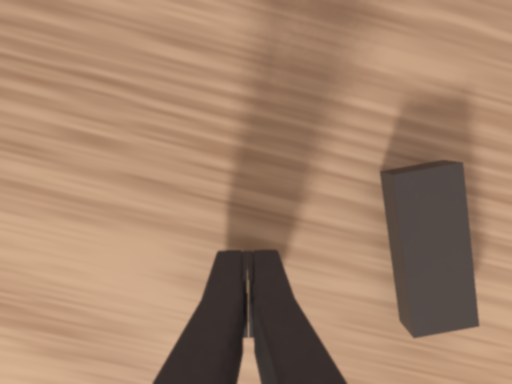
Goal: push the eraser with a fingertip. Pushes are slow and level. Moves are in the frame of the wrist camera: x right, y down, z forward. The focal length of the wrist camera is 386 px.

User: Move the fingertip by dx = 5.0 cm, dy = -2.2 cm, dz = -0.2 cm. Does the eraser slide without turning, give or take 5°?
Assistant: No

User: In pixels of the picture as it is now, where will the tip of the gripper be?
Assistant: (412, 206)

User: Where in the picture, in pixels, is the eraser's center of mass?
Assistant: (428, 247)

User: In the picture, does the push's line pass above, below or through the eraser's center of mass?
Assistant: Above it
